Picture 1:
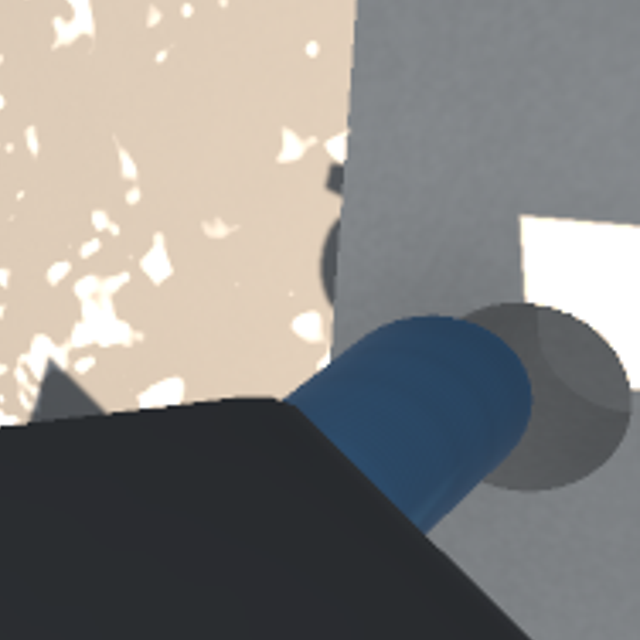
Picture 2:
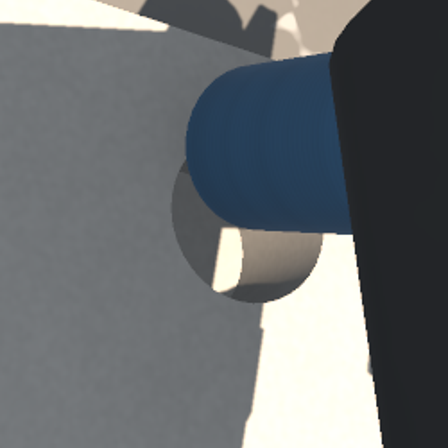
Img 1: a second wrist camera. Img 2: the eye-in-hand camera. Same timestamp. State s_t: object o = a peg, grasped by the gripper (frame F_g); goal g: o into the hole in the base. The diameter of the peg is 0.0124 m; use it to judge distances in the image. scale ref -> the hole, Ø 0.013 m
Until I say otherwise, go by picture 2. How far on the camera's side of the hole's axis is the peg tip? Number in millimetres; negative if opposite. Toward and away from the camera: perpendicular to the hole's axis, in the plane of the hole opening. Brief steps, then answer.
Picture 2: tip at (259, 147), hole at (249, 216)
Picture 1: tip at (423, 404), hole at (516, 399)
Let g be the gap along the axis, d the offset away from picture 2's camera, and s the offset downward in picture 2
s ≈ -4.4 mm
In picture 2 it looks 2.6 mm out along the axis: 0.53 g + 0.85 d + 0.03 s = 2.6
In picture 1 it looks 4.0 mm out along the axis: 0.61 g - 0.13 d - 0.78 s = 4.0
Solving: g = 1.4 mm, d = 2.3 mm
=> -2.3

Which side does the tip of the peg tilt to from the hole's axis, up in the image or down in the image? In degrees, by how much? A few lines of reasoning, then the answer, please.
Tip at (259, 147)
10 mm back along its center line: (332, 143)
If it were straight, that would be at (331, 112)
The difference has a component of 28.9 px down in the image
At about 14.63 px/mm, that's 28.9 / 14.63 = 2.0 mm
Its rear end leans asin(2.0 / 10) = 12° that way, so its tip points up in the image
=> 12° up

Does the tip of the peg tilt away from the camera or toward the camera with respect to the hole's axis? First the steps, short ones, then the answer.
Tip at (259, 147)
10 mm back along its center line: (332, 143)
If it were straight, that would be at (331, 112)
The difference has a component of 9.6 px toward the camera
At about 11.84 px/mm, that's 9.6 / 11.84 = 0.8 mm
Its rear end leans asin(0.8 / 10) = 5° that way, so its tip points away from the camera
=> away
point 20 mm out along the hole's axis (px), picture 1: (299, 531)
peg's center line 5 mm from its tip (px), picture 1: (389, 433)
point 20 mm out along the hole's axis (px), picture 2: (406, 152)
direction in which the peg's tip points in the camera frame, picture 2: [-0.44, 0.04, 0.90]
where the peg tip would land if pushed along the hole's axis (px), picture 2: (249, 151)
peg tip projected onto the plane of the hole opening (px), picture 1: (438, 395)
